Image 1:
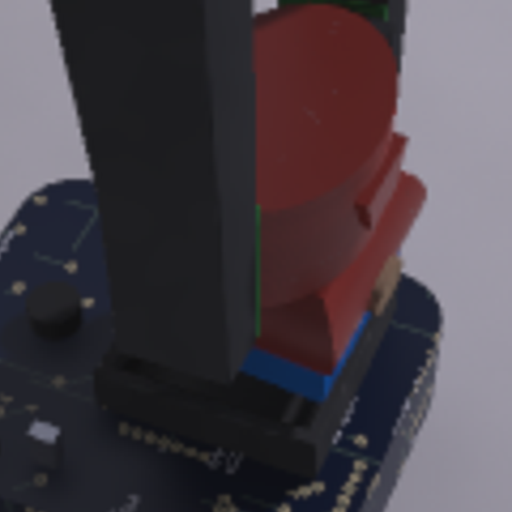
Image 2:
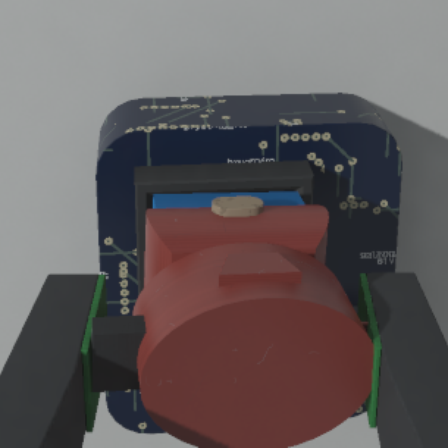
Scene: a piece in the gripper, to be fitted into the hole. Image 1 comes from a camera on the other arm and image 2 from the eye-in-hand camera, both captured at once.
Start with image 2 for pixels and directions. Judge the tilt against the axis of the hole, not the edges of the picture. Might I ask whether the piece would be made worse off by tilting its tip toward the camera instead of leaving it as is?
No
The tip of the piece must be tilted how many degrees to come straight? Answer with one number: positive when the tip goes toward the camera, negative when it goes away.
+2°
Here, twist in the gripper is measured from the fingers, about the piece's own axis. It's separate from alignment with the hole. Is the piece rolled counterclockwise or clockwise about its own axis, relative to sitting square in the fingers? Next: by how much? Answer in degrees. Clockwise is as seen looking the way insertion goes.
3° clockwise
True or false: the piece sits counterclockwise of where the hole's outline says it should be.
False.
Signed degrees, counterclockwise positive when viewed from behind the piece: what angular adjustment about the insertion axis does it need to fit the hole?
+3
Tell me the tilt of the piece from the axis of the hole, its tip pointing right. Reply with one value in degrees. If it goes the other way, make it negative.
-4
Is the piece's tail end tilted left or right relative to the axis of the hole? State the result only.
Right
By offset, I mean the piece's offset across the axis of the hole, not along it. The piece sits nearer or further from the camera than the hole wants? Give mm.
Nearer, 3 mm.
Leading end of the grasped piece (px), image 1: x=274, y=302
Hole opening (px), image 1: x=249, y=322
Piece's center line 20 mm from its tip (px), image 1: x=279, y=206
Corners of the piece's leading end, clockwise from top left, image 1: x=233, y=209, x=392, y=269, x=319, y=402, x=154, y=335
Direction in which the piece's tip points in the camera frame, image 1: [-0.01, 0.59, 0.81]
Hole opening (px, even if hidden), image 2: x=225, y=259
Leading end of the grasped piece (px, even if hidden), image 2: x=222, y=256
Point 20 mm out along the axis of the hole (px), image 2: x=235, y=319
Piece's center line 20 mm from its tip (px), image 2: x=240, y=311
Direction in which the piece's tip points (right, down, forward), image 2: [-0.22, -0.29, 0.93]
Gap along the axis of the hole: 5 mm
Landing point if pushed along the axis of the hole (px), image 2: x=220, y=243
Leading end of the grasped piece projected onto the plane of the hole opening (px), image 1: x=274, y=324
